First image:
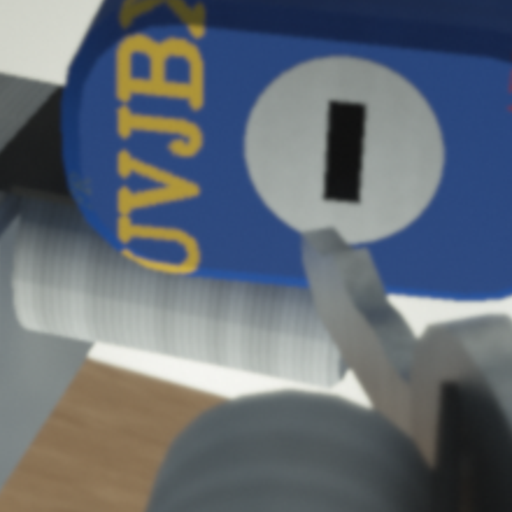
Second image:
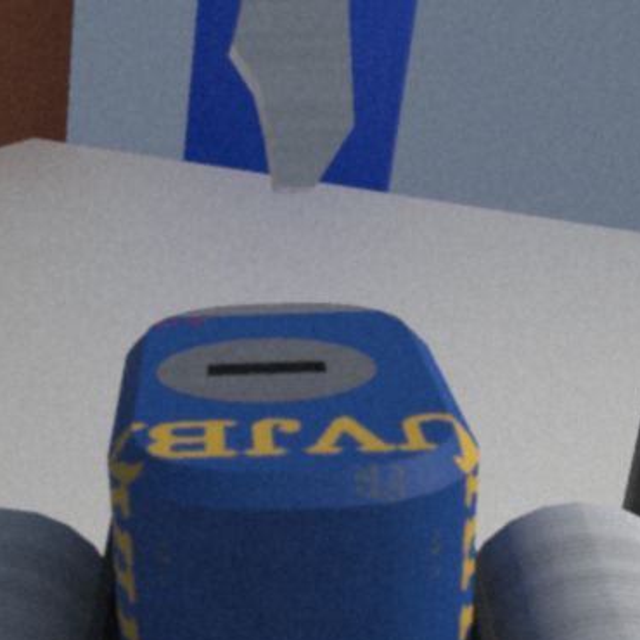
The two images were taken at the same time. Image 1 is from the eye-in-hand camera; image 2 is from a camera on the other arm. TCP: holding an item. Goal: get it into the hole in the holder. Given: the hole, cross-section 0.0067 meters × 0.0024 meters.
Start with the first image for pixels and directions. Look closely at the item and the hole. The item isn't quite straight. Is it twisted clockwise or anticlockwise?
anticlockwise
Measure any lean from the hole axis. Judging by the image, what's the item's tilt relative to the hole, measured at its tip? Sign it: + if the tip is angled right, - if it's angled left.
-20°
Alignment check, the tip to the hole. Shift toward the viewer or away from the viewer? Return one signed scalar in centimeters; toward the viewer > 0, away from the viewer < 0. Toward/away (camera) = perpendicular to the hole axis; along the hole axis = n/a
0.17
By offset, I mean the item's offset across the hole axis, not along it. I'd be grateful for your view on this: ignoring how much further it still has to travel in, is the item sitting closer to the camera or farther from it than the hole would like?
farther
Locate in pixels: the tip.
(318, 243)
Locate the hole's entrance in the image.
(344, 152)
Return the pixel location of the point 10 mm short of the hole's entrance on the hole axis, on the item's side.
(332, 220)
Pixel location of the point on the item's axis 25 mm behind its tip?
(454, 461)
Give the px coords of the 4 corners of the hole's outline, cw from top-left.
(328, 99), (367, 103), (360, 203), (322, 200)
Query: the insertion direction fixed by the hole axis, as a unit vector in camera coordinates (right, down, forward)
[-0.01, -0.57, 0.82]
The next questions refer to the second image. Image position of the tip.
(293, 190)
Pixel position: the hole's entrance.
(266, 369)
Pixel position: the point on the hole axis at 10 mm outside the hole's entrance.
(262, 184)
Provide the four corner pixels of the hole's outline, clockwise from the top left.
(206, 364), (324, 361), (327, 373), (206, 377)
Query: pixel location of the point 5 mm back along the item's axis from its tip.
(288, 91)
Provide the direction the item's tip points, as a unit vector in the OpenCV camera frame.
[0.06, 0.99, 0.12]
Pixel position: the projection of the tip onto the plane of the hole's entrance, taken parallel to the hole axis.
(296, 372)
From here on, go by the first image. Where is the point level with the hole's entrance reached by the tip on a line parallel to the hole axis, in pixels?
(330, 175)
